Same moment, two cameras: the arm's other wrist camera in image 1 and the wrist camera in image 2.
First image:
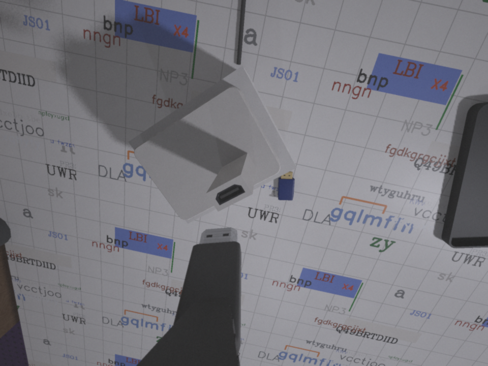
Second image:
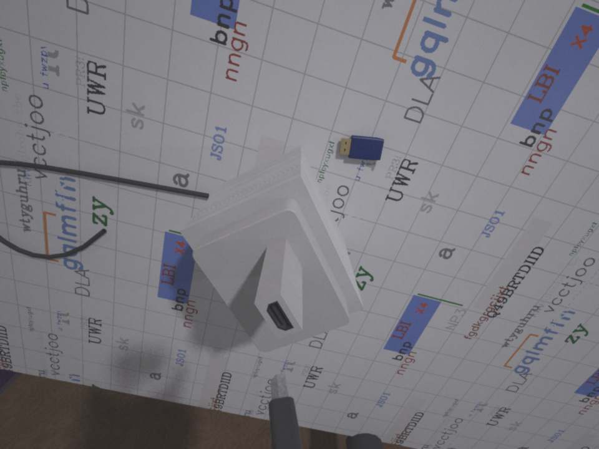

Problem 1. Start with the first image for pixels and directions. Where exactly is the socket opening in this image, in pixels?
(229, 193)

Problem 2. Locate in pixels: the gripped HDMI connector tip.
(219, 232)

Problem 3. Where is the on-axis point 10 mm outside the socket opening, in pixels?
(226, 201)

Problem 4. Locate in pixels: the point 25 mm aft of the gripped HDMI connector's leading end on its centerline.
(212, 289)

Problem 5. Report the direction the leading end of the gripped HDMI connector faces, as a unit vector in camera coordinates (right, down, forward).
[0.00, -0.50, 0.86]

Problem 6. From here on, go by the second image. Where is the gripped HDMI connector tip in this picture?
(278, 390)

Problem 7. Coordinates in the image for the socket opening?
(278, 317)

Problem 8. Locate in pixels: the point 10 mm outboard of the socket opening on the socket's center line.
(277, 334)

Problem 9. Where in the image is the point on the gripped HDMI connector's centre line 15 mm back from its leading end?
(284, 438)

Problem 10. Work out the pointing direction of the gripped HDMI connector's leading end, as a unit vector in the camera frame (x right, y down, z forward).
[-0.18, -0.34, 0.92]

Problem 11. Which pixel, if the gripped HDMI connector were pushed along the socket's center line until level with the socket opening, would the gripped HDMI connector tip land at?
(284, 315)

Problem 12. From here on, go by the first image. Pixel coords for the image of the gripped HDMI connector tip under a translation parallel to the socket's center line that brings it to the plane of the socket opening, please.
(231, 197)

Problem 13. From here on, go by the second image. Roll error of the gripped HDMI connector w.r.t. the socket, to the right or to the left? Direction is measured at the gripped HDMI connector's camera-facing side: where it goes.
Right

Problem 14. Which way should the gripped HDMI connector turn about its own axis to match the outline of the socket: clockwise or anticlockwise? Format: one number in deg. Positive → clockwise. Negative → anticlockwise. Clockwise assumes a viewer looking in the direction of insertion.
-25

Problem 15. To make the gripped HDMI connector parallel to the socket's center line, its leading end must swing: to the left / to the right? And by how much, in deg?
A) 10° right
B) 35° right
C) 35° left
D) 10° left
A

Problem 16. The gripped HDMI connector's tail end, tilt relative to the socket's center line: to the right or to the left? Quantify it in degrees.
Right, 10°

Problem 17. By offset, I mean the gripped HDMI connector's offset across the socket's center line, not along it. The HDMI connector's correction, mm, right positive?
-2.1 mm

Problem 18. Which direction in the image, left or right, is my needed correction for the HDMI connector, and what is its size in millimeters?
Left, 2.1 mm

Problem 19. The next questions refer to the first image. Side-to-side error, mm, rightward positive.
1.6 mm
